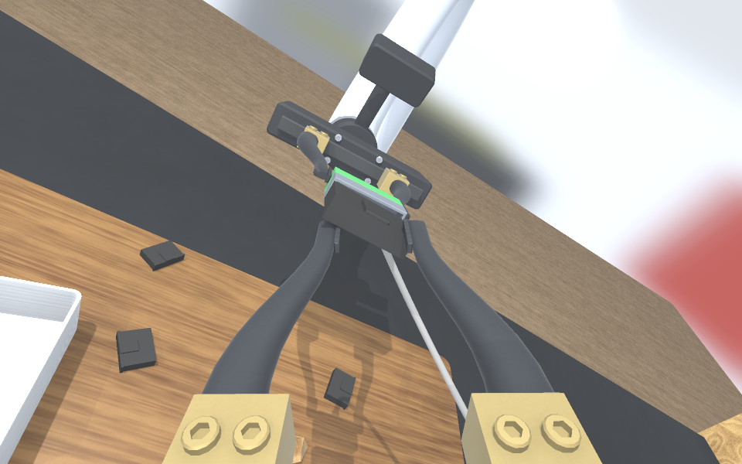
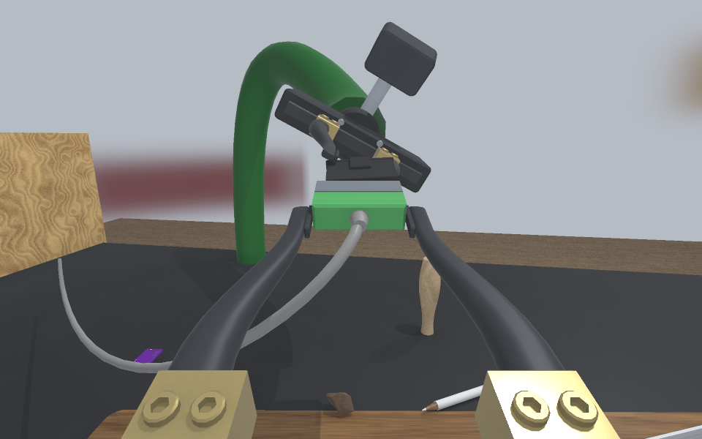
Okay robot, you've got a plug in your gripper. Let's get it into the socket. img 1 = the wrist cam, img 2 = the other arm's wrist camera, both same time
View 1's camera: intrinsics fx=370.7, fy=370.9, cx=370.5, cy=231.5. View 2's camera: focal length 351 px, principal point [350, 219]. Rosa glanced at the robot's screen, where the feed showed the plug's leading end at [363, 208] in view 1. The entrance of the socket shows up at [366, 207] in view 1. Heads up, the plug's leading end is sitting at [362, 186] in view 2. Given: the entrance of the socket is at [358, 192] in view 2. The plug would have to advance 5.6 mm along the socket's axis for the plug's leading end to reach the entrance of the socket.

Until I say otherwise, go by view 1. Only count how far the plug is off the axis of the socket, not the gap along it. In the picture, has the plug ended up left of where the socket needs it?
Yes
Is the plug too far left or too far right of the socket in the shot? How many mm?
Left, 1.2 mm
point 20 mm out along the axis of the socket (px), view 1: [370, 221]
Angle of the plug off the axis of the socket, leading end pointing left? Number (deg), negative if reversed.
+1.1
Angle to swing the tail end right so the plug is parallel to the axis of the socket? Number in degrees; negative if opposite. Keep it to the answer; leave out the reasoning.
-1.1
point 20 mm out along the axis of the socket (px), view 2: [357, 175]
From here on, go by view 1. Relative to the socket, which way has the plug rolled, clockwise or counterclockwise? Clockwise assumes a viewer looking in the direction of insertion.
clockwise
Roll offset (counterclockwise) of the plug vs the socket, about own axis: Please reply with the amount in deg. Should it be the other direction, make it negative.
-2.6
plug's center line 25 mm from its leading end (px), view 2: [359, 167]
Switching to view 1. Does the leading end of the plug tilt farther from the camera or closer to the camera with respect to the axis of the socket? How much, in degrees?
closer, 1.2 degrees
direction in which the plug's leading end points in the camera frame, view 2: [0.03, 0.48, -0.87]
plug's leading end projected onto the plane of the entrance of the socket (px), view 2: [362, 191]
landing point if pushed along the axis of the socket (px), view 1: [362, 204]
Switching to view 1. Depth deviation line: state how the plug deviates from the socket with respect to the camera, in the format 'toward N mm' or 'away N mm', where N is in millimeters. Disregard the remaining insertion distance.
toward 1.7 mm
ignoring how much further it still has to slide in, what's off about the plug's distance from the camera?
it's too close
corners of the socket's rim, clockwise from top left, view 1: [336, 181], [403, 214], [393, 231], [327, 198]
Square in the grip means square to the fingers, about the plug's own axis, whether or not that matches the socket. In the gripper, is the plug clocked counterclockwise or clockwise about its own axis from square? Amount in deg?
clockwise, 30.7 degrees
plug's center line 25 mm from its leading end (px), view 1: [370, 229]
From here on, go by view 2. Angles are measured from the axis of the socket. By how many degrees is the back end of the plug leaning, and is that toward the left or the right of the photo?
1.6°, toward the left.
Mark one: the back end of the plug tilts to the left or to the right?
left
